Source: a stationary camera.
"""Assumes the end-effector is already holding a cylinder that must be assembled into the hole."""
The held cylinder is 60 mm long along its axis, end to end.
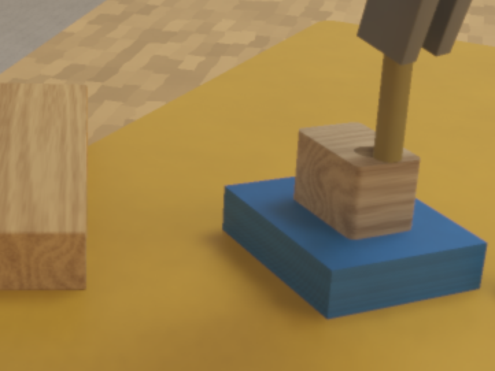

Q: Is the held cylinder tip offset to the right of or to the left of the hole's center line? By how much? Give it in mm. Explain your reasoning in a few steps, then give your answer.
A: Bottom at (387, 157), hole at (370, 151)
Gap along the axis ≈ 0.3 mm
Pushed straight in, it lands at (387, 157)
Its miss has a component of 18.0 px right
Scale that way ≈ 2.69 px/mm
Offset = 18.0 / 2.69 = 6.7 mm
So: right, 6.7 mm
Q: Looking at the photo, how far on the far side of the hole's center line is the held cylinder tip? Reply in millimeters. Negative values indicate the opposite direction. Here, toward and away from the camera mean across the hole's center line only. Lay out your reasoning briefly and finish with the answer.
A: Bottom at (387, 157), hole at (370, 151)
Gap along the axis ≈ 0.3 mm
Pushed straight in, it lands at (387, 157)
Its miss has a component of 4.5 px to the near side
Scale that way ≈ 0.89 px/mm
Offset = 4.5 / 0.89 = 5.1 mm
So: -5.1
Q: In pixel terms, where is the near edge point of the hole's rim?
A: (369, 156)
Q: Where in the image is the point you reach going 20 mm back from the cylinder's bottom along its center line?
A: (393, 105)
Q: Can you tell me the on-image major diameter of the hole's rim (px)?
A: 32 px
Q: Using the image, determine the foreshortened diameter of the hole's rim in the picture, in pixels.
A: 11 px
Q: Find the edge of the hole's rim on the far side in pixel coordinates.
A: (370, 146)
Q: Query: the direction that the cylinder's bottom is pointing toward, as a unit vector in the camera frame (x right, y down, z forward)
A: [-0.06, 0.87, 0.49]
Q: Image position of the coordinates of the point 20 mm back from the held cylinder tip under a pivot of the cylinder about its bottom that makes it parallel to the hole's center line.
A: (393, 104)
